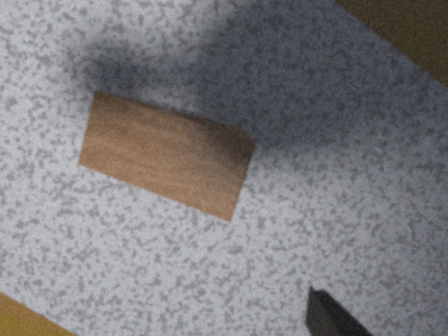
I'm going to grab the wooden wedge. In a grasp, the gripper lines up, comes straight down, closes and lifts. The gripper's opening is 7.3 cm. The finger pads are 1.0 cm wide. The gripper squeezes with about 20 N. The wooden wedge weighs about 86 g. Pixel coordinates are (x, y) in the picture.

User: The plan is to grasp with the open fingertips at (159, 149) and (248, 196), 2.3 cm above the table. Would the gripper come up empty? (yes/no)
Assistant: yes
